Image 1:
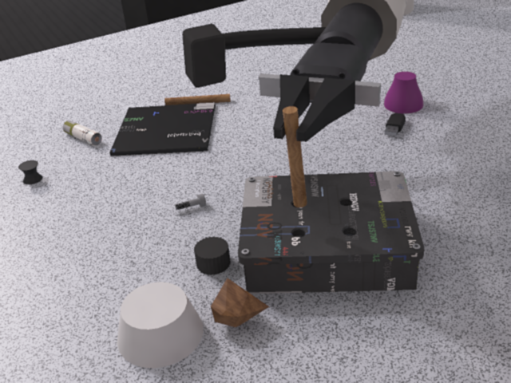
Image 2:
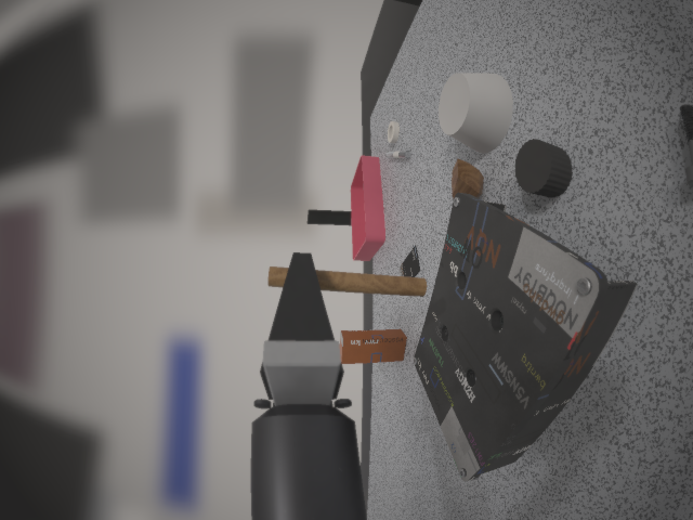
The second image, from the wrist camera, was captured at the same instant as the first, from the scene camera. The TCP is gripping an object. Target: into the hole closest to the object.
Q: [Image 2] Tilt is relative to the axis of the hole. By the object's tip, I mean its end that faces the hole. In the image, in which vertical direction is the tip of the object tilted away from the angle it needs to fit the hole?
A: Down
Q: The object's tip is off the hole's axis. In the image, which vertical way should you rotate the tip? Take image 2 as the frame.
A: Up
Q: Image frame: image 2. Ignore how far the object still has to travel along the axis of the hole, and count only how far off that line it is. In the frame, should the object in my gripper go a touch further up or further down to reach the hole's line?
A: up
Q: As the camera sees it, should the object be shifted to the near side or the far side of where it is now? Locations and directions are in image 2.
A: the far side
